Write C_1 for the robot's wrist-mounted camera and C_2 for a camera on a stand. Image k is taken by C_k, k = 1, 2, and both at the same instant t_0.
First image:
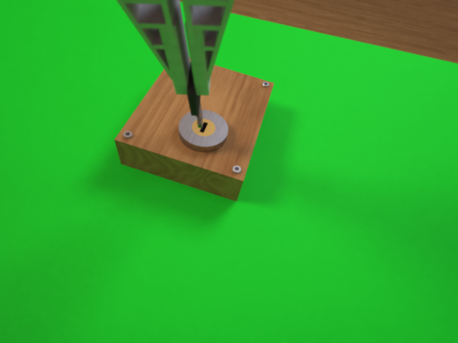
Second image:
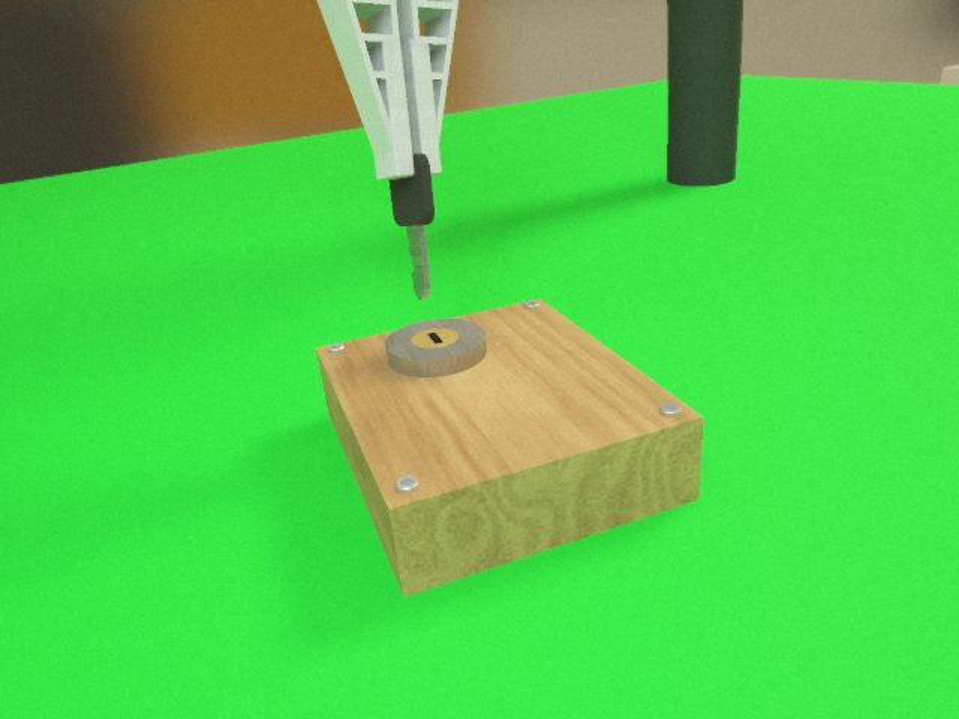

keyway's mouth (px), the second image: (435, 338)
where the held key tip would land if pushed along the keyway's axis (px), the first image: (199, 136)
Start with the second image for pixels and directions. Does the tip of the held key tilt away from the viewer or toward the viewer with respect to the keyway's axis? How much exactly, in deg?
toward, 14°
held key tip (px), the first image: (200, 125)
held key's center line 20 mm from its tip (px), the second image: (414, 229)
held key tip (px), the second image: (422, 298)
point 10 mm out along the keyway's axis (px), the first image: (205, 115)
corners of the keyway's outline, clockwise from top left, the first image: (204, 121), (208, 123), (203, 132), (199, 131)
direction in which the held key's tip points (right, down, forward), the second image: [0.09, 0.98, 0.20]
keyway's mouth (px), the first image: (203, 127)
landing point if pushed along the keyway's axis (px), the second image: (426, 329)
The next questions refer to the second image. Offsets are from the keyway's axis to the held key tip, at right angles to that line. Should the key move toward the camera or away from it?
toward
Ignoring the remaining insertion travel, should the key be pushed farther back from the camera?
No.
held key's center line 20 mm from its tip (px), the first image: (197, 103)
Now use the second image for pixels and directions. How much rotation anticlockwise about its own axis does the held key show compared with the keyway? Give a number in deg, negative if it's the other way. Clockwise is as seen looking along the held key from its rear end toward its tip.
14
